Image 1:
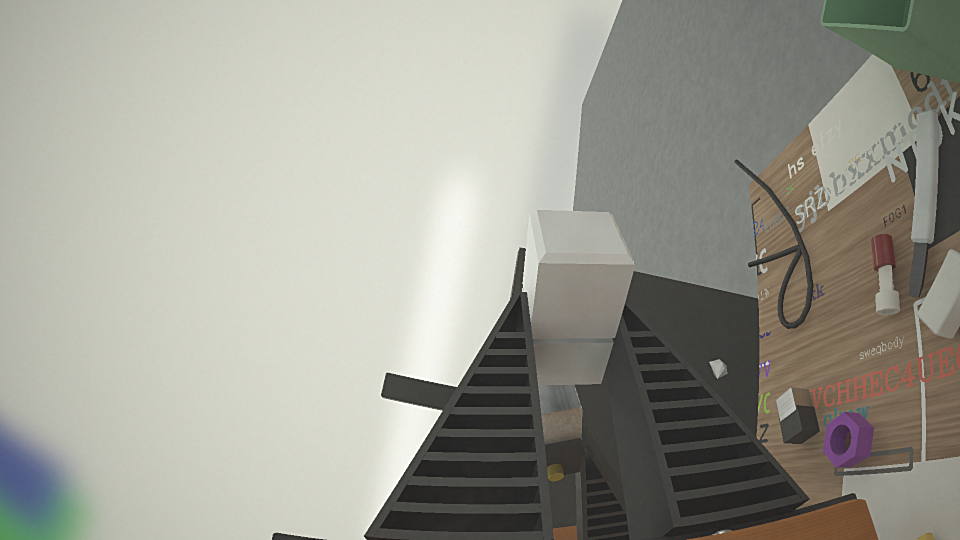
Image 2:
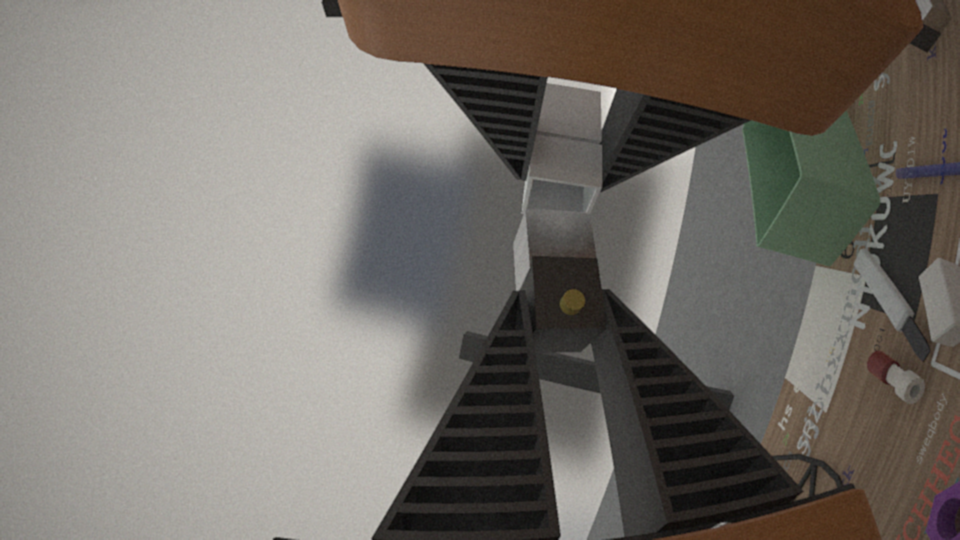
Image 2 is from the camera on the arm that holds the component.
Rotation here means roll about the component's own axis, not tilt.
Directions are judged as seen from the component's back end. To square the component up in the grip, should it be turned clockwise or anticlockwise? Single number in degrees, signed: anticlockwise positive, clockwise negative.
5
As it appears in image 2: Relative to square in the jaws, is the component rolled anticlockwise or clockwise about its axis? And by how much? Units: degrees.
clockwise, 5°
